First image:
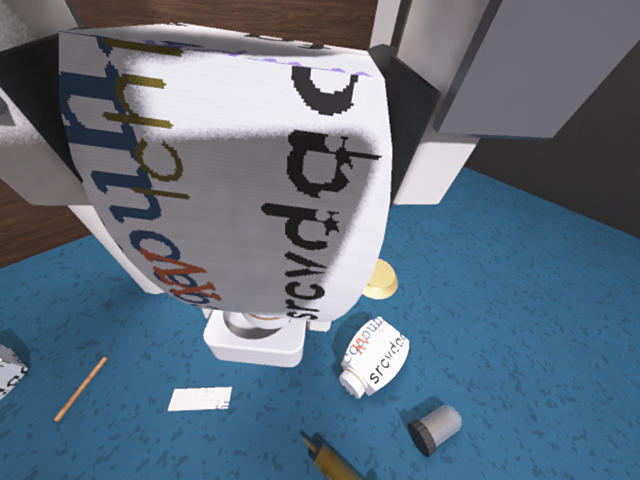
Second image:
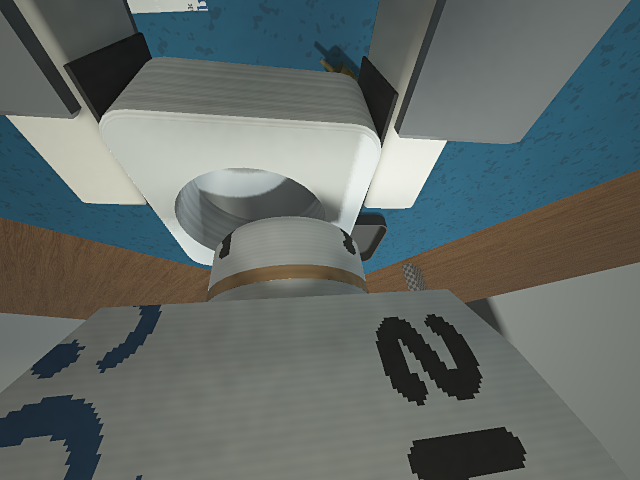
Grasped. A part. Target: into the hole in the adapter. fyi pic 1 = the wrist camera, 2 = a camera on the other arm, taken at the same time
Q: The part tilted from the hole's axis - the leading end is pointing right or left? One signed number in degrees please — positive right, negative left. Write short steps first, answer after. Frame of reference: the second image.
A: Leading end at (289, 257)
30 mm back along its center line: (294, 437)
If it were straight, that would be at (290, 437)
The difference has a component of 4.1 px right
At about 6.93 px/mm, that's 4.1 / 6.93 = 0.6 mm
Its tail end leans asin(0.6 / 30) = 1° that way, so its leading end points left
Final answer: -1
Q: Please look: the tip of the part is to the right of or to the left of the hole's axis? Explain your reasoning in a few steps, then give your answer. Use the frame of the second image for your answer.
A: Leading end at (289, 257), hole at (256, 225)
Gap along the axis ≈ 8.4 mm
Pushed straight in, it lands at (289, 226)
Its miss has a component of 33.5 px right
Scale that way ≈ 4.37 px/mm
Offset = 33.5 / 4.37 = 7.7 mm
Final answer: right
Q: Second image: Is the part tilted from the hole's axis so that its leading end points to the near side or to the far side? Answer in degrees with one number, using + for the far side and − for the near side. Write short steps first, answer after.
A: Leading end at (289, 257)
30 mm back along its center line: (294, 437)
If it were straight, that would be at (290, 437)
The difference has a component of 0.4 px to the far side
At about 1.25 px/mm, that's 0.4 / 1.25 = 0.3 mm
Its tail end leans asin(0.3 / 30) = 1° that way, so its leading end points to the near side
Final answer: -1
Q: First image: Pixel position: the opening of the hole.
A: (258, 305)
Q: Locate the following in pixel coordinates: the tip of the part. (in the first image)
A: (273, 298)
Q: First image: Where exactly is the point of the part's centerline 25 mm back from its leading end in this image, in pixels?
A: (271, 263)
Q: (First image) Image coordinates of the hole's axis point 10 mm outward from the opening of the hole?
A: (256, 294)
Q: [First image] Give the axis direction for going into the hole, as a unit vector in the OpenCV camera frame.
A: [-0.09, 0.70, 0.71]
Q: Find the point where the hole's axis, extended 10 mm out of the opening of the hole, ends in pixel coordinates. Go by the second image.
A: (252, 264)
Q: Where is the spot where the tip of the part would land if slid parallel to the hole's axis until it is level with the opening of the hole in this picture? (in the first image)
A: (274, 307)
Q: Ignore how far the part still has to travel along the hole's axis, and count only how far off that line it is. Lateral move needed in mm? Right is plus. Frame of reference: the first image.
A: -7.1 mm
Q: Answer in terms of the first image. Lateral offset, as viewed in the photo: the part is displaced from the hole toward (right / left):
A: Right
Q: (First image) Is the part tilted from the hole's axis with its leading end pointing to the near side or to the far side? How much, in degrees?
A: 1° to the far side
